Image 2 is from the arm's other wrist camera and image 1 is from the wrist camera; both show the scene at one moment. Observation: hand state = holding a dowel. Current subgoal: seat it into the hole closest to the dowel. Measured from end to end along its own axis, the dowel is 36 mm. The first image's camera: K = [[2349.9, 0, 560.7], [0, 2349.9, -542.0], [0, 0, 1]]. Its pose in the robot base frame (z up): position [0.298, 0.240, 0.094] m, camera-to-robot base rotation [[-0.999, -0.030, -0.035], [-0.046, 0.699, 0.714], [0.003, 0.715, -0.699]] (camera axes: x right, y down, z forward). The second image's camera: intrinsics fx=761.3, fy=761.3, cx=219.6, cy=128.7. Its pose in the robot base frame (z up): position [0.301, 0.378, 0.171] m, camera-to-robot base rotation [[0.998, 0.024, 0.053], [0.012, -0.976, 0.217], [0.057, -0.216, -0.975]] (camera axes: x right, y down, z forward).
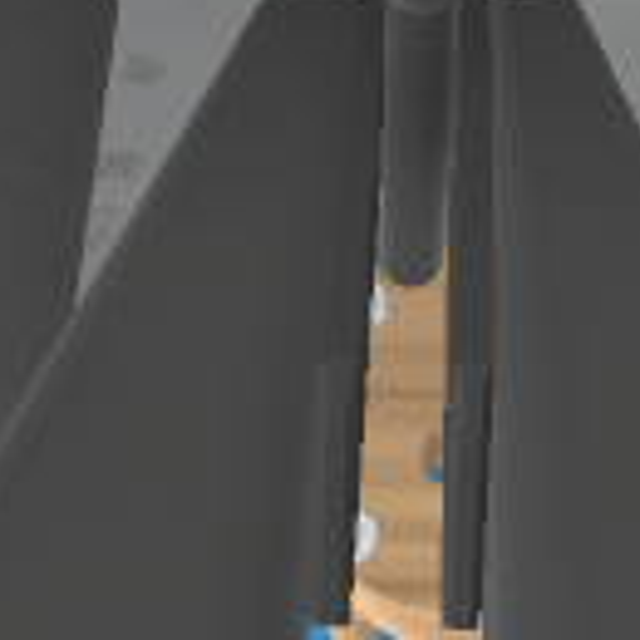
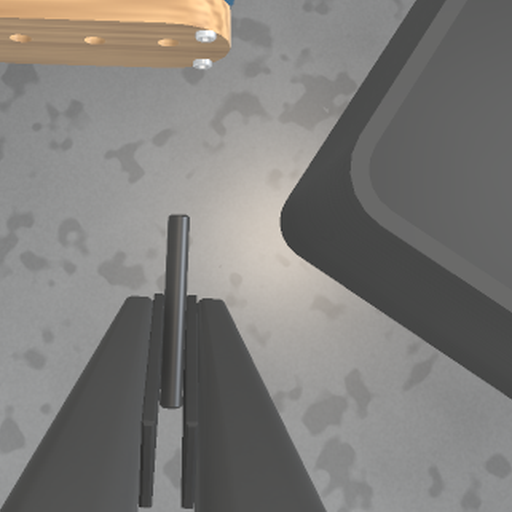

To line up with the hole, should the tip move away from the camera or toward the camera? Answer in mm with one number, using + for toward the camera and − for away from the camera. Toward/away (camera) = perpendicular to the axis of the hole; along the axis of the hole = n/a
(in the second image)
-0.7
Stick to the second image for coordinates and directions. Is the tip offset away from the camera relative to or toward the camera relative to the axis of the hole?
Toward
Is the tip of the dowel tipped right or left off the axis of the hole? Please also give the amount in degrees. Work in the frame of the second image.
1 degree right
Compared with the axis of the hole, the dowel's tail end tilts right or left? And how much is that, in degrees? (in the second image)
1 degree left
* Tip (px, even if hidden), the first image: [411, 260]
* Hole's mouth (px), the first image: [448, 456]
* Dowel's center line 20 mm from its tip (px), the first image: [417, 115]
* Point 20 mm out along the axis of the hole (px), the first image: [452, 349]
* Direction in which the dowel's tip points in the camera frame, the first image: [-0.07, 0.70, 0.71]
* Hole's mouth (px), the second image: [168, 42]
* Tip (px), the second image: [179, 215]
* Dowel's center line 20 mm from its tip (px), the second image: [174, 319]
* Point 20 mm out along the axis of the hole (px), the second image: [166, 136]
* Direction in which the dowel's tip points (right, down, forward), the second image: [0.03, -0.98, 0.22]
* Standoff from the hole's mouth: 35.9 mm
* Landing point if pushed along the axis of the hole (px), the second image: [183, 42]
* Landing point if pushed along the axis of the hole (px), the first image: [411, 465]
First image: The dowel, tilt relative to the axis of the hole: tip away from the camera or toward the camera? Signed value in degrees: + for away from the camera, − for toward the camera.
0
